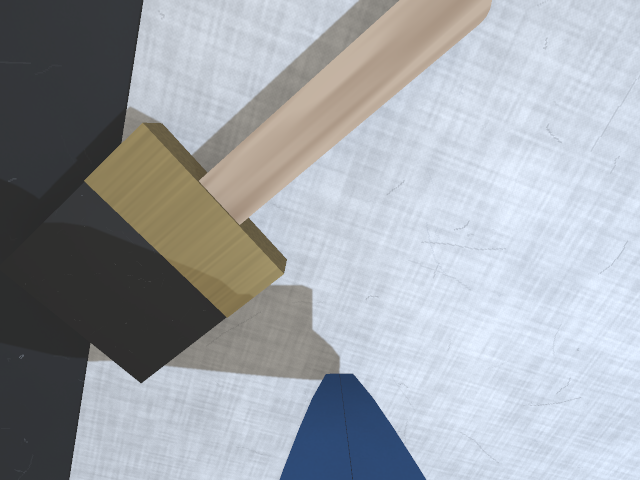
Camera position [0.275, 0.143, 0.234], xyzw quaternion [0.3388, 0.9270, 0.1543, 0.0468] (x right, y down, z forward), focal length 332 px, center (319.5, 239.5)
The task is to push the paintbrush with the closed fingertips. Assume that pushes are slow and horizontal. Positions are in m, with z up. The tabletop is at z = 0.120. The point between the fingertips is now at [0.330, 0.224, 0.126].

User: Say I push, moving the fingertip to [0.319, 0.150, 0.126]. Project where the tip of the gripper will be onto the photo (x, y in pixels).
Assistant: [226, 232]

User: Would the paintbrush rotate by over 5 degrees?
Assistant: No.
